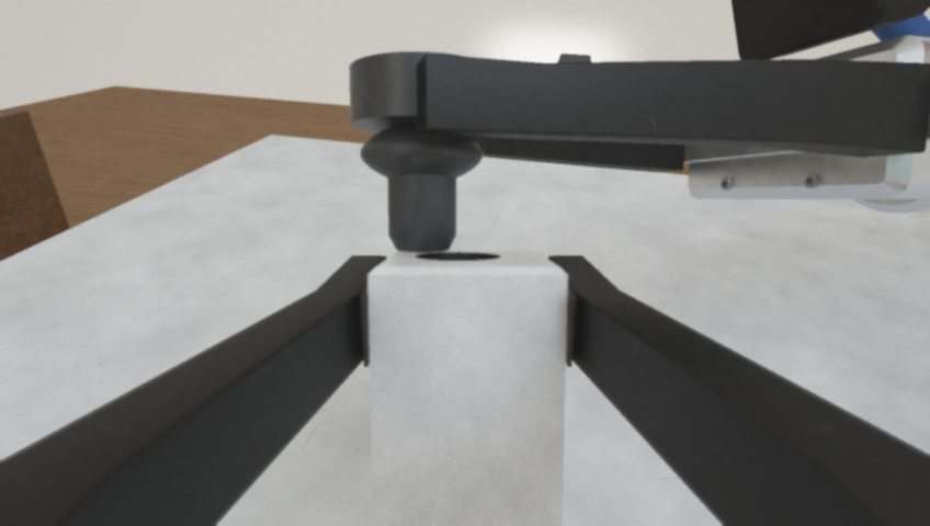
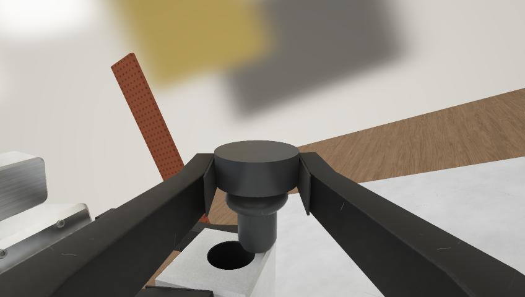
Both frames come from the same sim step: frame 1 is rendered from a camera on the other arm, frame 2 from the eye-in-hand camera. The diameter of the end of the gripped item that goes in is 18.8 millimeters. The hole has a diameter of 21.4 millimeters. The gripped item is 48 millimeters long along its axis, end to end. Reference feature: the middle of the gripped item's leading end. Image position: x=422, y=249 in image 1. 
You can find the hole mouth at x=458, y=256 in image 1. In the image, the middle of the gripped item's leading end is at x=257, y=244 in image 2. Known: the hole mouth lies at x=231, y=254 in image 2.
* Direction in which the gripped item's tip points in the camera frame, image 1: [0.00, 0.99, 0.12]
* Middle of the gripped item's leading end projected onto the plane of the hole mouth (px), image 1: x=422, y=252
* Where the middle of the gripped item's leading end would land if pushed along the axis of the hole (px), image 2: x=257, y=246
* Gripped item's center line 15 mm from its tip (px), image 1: x=422, y=194
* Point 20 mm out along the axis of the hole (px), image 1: x=458, y=178
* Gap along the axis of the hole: 1.0 mm
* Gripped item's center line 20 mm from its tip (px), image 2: x=257, y=206
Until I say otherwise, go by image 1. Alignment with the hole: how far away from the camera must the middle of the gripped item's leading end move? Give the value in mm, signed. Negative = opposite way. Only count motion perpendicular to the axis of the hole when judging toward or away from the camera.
-10.0
